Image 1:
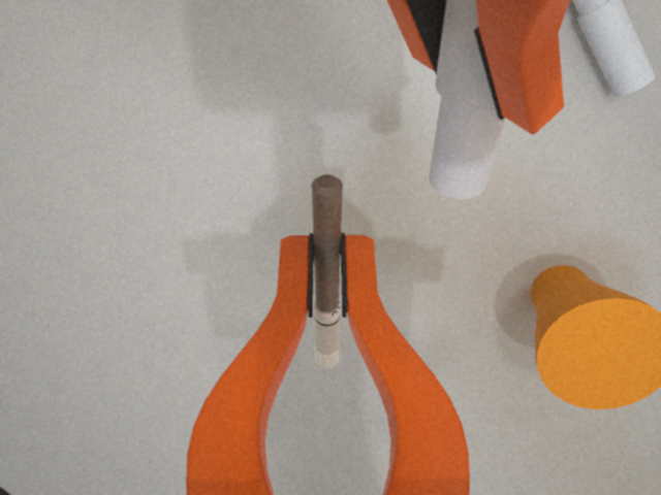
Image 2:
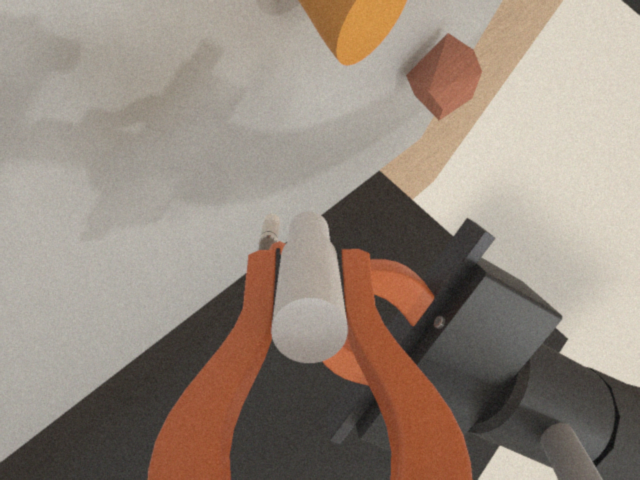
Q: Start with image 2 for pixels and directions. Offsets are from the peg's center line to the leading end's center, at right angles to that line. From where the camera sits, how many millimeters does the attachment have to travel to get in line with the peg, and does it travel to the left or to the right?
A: 14.5 mm, to the left
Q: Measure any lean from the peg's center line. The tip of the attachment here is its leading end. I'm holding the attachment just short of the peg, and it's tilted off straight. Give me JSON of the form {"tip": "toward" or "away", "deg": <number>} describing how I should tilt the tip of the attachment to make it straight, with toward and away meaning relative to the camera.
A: {"tip": "away", "deg": 3}
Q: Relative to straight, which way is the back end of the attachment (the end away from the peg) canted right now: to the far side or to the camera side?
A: Far side
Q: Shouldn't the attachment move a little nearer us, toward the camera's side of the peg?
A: No
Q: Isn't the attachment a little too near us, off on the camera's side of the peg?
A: Yes
